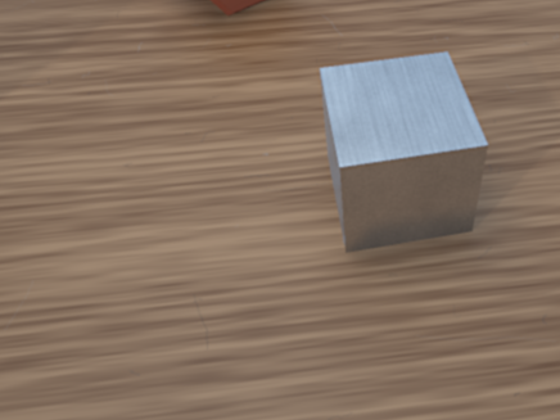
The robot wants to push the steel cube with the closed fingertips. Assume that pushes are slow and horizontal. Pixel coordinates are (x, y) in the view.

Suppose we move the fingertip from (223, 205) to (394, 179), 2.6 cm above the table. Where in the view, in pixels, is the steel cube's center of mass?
(397, 151)

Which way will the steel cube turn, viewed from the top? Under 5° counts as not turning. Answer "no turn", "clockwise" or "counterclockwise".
counterclockwise
